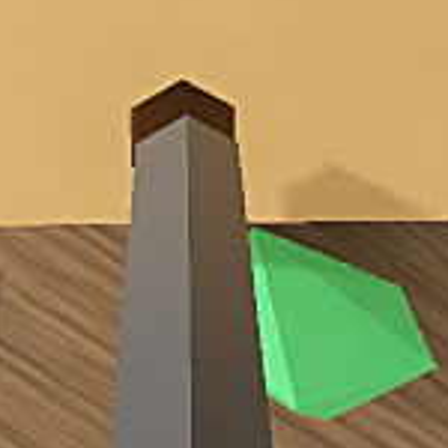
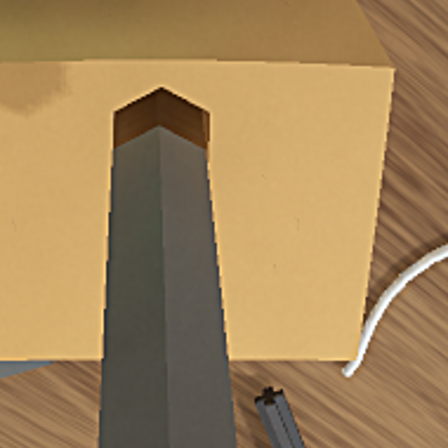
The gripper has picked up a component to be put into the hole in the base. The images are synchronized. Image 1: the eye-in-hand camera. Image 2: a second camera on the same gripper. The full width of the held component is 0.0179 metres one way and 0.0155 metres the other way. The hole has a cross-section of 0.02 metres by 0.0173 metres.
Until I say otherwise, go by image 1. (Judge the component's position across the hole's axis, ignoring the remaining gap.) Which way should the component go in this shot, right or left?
It should go left.
